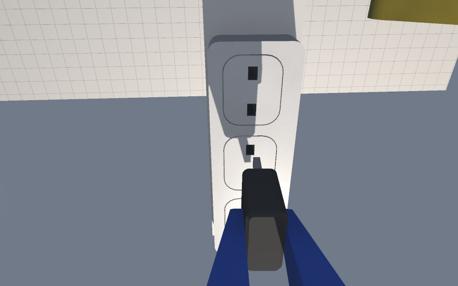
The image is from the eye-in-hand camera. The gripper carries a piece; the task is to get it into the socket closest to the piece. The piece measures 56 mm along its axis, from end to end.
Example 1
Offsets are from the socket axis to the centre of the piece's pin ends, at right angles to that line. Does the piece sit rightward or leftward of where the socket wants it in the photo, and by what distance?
Rightward, 2.4 mm

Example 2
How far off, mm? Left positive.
-2.4 mm
